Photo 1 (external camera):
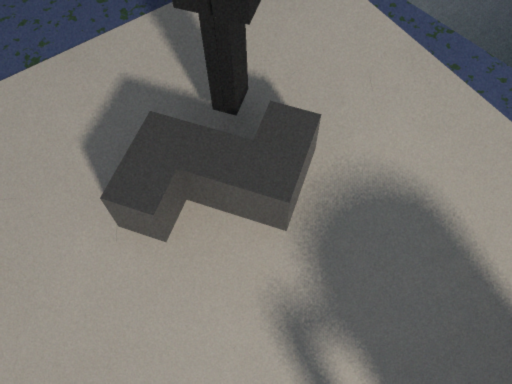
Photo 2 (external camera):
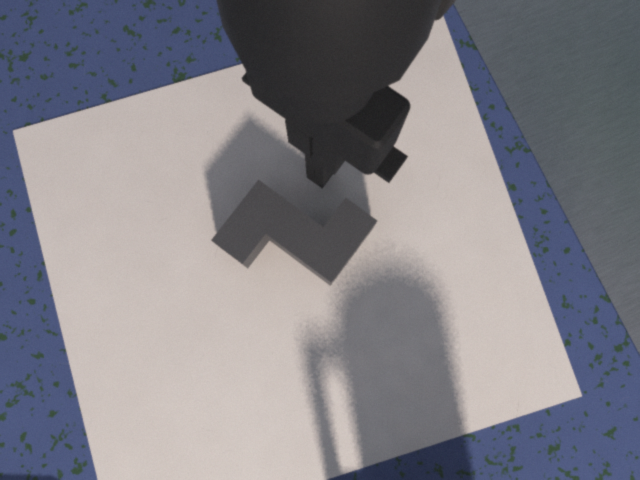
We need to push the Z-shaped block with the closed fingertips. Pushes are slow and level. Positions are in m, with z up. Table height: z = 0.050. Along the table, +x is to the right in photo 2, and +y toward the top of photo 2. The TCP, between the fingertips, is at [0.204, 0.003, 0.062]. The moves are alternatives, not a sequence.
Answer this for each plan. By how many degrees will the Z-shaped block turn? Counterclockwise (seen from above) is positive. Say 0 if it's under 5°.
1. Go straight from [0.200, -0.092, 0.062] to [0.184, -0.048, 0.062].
20
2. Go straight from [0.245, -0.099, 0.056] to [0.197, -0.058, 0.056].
0
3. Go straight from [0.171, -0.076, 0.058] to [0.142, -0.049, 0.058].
-16
